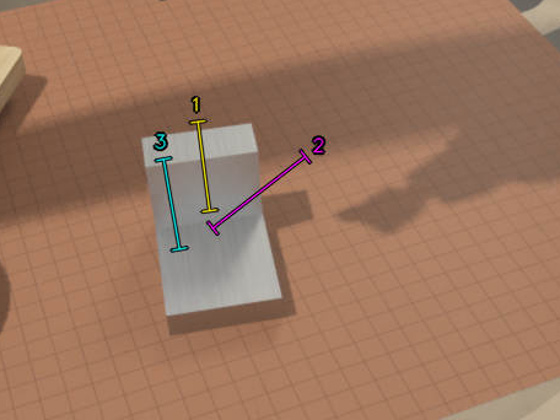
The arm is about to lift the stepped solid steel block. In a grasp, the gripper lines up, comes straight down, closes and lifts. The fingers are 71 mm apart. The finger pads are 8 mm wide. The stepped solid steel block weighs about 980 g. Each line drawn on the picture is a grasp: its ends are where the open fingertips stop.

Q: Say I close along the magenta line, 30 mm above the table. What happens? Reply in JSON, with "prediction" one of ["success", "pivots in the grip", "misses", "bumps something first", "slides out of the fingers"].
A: {"prediction": "slides out of the fingers"}
